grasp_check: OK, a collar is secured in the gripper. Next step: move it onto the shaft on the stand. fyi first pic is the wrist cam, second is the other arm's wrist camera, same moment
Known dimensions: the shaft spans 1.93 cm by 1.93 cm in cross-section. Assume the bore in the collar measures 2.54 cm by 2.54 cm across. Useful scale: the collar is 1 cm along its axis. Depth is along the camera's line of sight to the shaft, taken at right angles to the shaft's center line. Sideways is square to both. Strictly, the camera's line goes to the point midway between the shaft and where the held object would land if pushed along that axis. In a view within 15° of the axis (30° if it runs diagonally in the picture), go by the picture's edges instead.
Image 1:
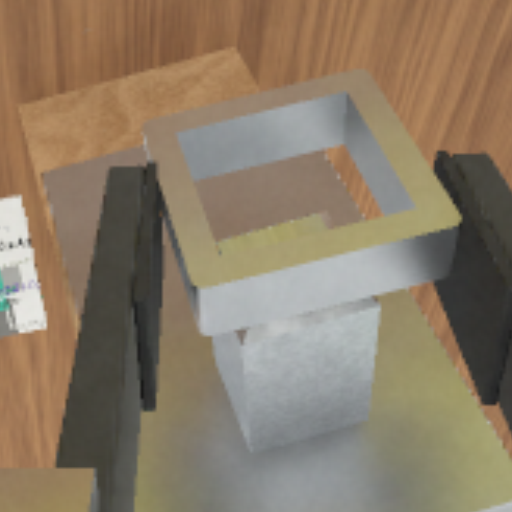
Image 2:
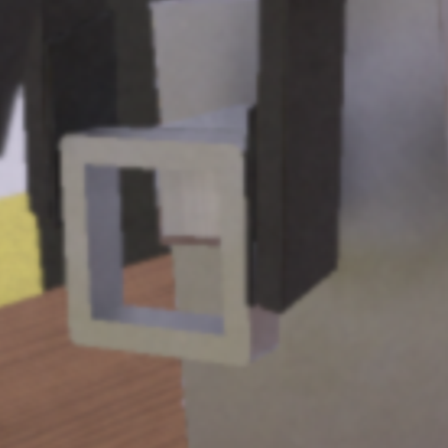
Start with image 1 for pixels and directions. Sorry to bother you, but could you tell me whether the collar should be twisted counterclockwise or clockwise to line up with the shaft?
Counterclockwise
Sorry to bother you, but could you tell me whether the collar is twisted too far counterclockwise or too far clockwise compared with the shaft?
Clockwise
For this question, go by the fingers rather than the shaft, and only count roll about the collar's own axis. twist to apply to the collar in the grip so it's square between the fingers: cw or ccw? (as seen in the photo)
cw
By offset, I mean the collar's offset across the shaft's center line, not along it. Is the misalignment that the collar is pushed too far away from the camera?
Yes
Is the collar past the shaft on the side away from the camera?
Yes
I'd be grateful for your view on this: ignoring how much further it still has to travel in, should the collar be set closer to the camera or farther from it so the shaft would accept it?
closer
